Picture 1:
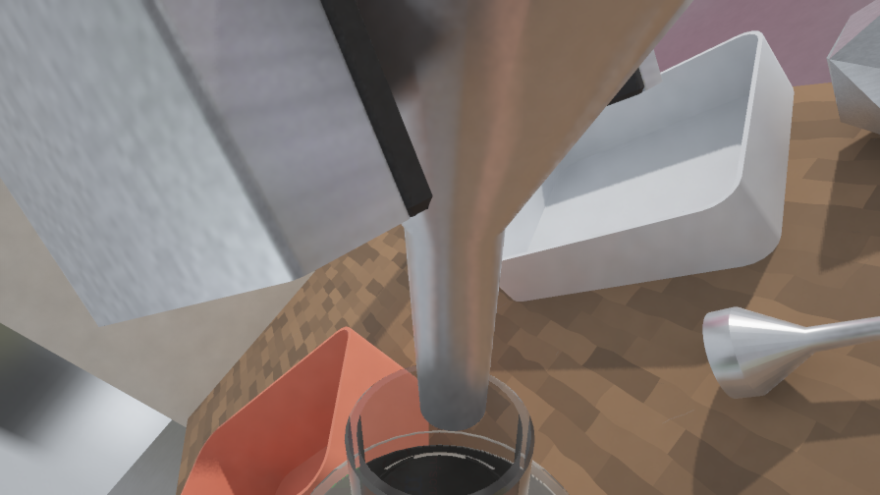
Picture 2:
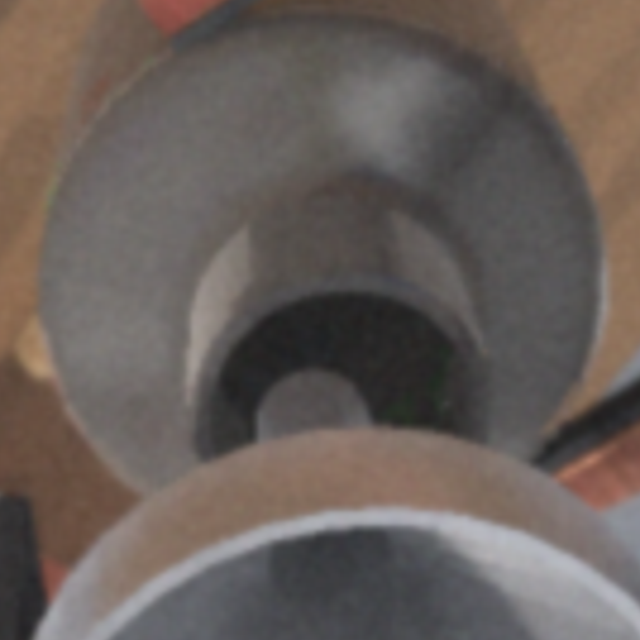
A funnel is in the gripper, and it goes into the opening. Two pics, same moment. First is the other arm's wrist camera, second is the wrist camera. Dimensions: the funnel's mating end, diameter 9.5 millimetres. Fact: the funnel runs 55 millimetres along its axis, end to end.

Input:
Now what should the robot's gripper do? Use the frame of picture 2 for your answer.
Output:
It's lined up and straight, so slide it straight in.

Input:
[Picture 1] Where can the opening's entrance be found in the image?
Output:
[439, 424]

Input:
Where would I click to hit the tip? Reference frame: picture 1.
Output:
[452, 404]

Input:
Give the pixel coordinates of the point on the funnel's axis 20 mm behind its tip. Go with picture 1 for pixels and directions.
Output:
[454, 254]

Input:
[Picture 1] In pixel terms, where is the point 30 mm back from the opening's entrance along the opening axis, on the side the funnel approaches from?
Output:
[439, 176]

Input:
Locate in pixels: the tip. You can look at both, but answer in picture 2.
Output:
[312, 422]

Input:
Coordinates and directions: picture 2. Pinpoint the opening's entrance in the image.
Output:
[343, 417]

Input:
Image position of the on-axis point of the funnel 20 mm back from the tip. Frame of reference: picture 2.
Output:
[329, 543]

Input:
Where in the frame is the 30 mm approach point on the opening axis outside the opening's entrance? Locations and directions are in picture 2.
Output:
[371, 609]

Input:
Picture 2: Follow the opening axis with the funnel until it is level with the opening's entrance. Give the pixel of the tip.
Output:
[311, 414]

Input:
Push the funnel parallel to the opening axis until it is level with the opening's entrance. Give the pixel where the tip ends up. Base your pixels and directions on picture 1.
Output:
[452, 413]

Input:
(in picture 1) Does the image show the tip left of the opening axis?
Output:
No

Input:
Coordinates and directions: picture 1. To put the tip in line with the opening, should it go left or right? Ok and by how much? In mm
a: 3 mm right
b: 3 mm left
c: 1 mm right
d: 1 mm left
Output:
d
